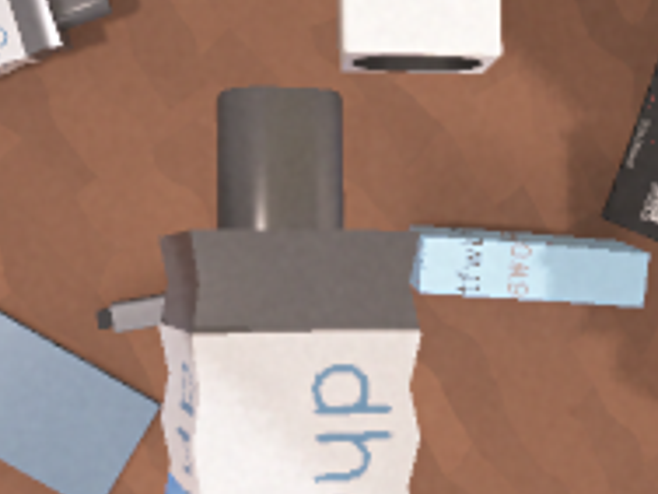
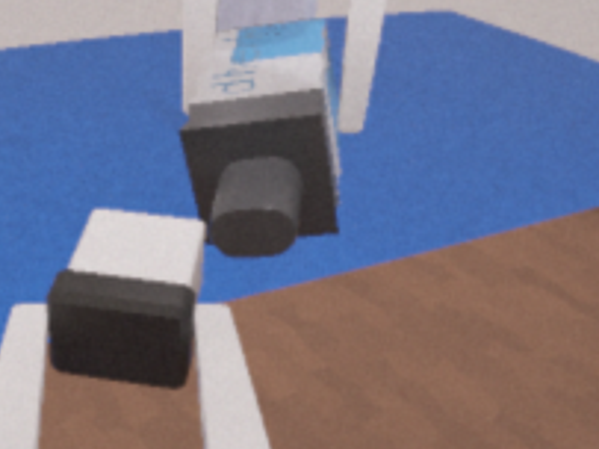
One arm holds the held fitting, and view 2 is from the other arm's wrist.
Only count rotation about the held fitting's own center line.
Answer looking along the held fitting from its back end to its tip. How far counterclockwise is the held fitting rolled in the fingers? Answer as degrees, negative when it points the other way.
-14.2
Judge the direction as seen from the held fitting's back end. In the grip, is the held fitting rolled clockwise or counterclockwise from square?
Clockwise
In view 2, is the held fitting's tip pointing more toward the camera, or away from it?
Toward
